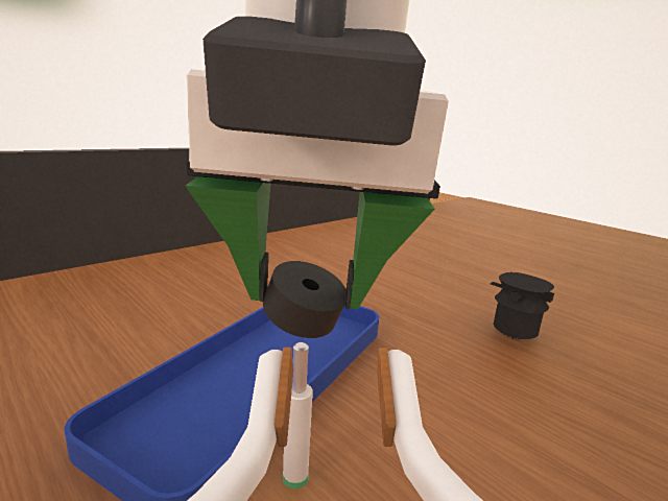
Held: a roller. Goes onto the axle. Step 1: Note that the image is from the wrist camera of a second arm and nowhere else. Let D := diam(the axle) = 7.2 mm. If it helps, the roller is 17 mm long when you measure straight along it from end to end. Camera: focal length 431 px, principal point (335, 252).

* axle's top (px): (301, 345)
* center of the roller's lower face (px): (299, 311)
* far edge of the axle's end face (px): (301, 342)
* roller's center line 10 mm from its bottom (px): (306, 295)
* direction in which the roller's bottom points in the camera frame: [-0.35, 0.81, 0.47]
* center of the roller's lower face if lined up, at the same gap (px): (302, 312)
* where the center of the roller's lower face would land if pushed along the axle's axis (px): (298, 344)
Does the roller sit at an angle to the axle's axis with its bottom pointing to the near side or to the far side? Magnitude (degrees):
12° to the far side
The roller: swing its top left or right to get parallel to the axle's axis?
left
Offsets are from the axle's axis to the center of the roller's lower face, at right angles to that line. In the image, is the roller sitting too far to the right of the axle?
No
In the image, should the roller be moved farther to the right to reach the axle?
Yes
